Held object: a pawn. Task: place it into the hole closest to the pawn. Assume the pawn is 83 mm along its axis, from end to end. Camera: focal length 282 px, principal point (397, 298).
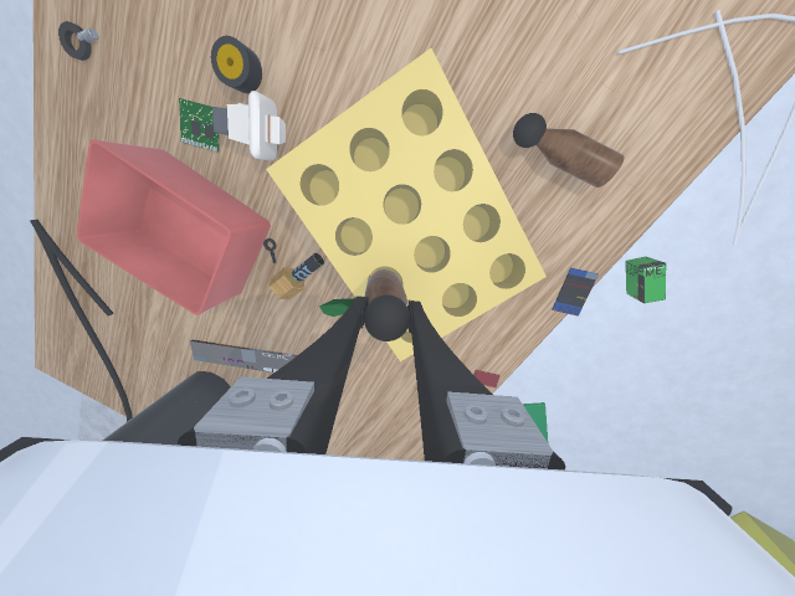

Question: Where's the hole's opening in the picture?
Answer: (385, 284)

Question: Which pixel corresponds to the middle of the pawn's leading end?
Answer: (384, 286)

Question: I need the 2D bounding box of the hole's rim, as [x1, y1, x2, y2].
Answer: [367, 266, 402, 301]

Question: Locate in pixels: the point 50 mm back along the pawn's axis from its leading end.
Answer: (386, 306)

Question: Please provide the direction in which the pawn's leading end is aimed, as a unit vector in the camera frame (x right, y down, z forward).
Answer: [-0.06, -0.26, 0.96]

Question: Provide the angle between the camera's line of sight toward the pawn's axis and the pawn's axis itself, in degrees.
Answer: 13 degrees

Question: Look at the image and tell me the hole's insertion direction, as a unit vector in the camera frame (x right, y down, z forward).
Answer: [-0.01, -0.25, 0.97]

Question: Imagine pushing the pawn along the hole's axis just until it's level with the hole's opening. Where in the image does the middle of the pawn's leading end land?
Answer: (384, 284)

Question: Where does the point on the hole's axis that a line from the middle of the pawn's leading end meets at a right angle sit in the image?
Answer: (384, 286)

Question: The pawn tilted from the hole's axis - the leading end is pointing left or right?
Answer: left

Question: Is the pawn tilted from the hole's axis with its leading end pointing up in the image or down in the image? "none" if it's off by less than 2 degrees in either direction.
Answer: none

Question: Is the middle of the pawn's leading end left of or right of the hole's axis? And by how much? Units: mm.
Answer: 0 mm
